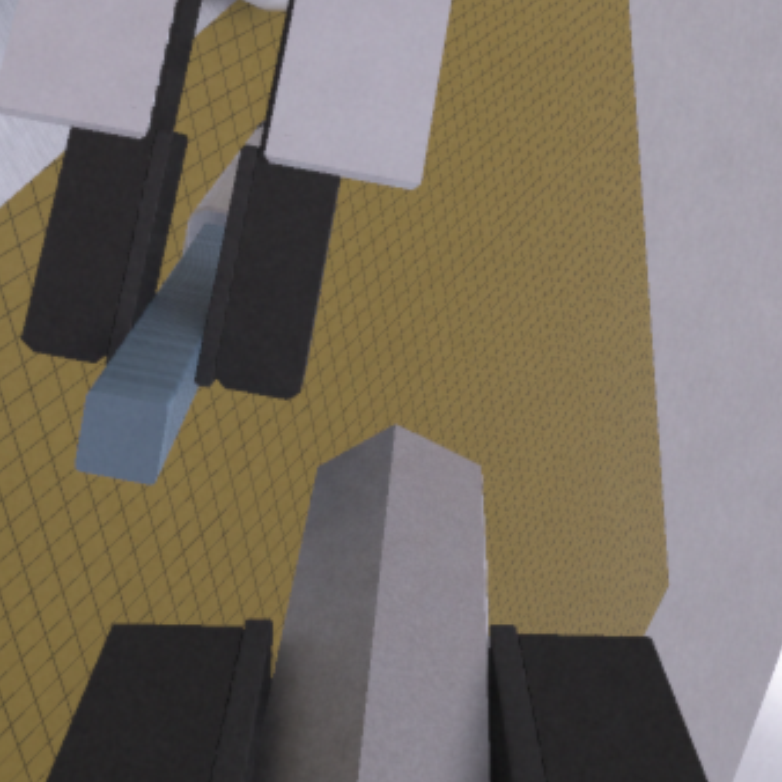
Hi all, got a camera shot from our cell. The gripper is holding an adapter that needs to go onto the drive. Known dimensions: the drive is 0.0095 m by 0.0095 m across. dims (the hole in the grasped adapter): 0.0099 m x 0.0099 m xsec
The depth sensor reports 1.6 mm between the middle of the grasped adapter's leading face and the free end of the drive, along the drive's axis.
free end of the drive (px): (121, 437)
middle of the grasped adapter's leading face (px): (402, 506)
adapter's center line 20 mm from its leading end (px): (389, 658)
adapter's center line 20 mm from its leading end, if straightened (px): (402, 630)
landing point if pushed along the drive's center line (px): (402, 498)
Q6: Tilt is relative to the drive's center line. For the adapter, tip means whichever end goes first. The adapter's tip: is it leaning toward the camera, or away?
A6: toward
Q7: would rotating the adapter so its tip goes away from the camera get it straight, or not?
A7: yes
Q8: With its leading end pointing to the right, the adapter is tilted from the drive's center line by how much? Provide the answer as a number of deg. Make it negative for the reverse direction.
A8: 1
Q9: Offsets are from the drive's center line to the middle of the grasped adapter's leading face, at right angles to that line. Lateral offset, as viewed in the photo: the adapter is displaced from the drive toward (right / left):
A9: Right
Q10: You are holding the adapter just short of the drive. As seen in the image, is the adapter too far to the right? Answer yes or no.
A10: Yes
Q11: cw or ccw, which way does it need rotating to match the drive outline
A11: cw
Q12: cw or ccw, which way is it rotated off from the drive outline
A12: ccw
